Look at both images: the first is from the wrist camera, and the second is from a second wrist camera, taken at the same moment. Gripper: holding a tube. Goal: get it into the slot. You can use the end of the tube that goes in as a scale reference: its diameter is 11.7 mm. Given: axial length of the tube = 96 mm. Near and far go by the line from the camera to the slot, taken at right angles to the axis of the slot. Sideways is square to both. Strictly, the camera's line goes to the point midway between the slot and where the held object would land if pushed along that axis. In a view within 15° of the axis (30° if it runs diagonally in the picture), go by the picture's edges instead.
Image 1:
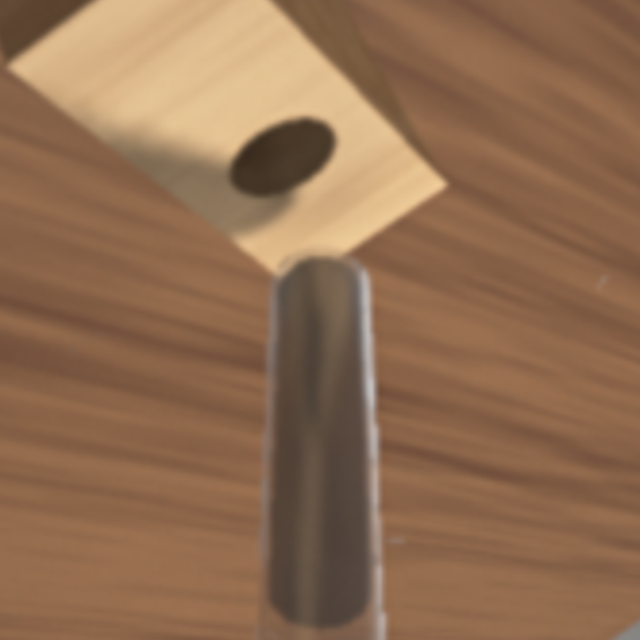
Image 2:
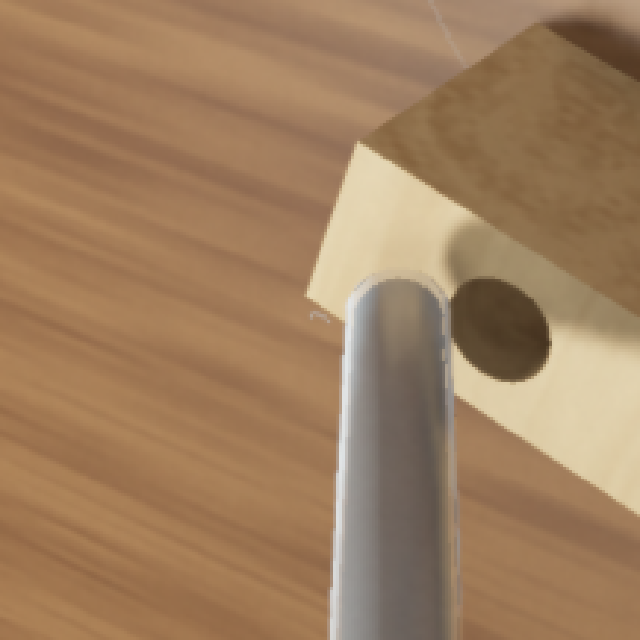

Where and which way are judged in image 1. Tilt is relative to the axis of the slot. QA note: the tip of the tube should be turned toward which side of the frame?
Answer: Left

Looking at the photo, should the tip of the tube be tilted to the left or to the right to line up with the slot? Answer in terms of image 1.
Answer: To the left.

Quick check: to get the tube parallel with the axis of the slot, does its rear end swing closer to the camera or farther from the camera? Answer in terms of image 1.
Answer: farther

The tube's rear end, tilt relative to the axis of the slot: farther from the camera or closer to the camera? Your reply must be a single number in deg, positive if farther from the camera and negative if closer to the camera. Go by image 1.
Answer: -28

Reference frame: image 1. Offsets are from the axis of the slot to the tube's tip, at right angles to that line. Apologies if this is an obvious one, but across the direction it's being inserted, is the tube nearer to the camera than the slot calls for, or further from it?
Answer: further
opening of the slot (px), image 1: [283, 158]
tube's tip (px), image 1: [320, 283]
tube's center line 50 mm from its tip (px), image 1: [320, 570]
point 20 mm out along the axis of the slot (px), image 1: [347, 287]
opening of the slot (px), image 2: [498, 330]
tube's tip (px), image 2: [398, 307]
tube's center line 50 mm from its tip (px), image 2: [396, 609]
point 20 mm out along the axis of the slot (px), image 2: [411, 409]
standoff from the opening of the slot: 12 mm
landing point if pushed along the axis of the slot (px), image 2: [452, 263]
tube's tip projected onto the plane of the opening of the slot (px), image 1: [282, 207]

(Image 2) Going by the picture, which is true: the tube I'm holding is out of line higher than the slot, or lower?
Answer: higher
